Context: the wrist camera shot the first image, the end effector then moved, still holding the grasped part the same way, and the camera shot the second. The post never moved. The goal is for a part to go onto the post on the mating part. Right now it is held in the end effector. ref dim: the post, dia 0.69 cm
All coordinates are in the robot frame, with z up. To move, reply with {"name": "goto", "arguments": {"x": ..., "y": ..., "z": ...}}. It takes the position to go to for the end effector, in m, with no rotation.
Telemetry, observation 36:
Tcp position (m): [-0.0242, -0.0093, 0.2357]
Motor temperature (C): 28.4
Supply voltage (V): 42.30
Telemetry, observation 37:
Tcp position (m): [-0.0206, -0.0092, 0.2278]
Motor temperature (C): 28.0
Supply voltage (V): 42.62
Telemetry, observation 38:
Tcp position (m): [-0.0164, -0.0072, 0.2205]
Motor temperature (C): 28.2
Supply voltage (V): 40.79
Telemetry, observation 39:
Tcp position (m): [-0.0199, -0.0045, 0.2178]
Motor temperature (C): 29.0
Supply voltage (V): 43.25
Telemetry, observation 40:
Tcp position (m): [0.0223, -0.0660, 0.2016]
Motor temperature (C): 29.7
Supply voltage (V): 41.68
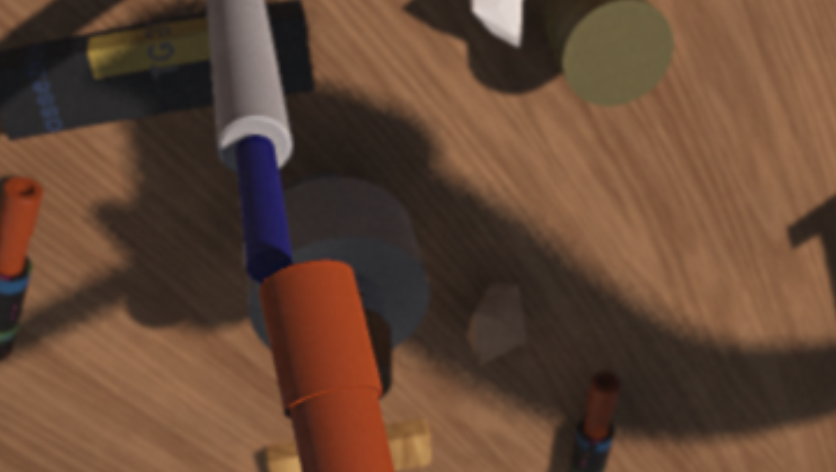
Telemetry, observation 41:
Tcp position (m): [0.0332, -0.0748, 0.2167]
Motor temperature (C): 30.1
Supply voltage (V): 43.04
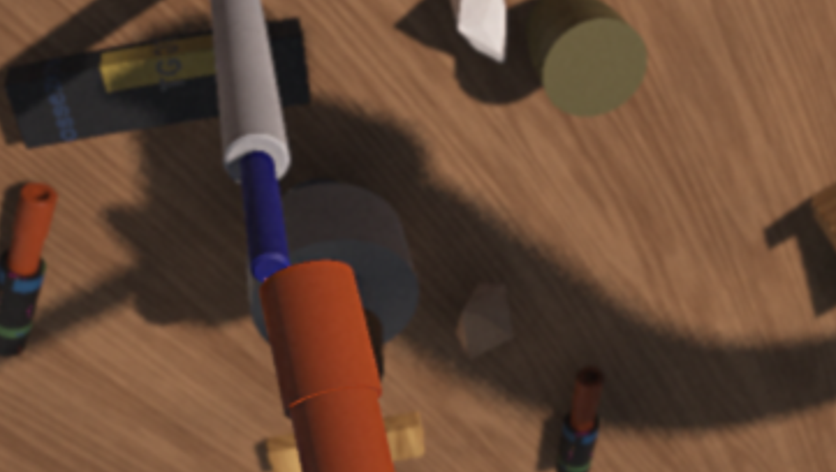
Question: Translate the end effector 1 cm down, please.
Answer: {"name": "goto", "arguments": {"x": 0.0332, "y": -0.0748, "z": 0.2067}}
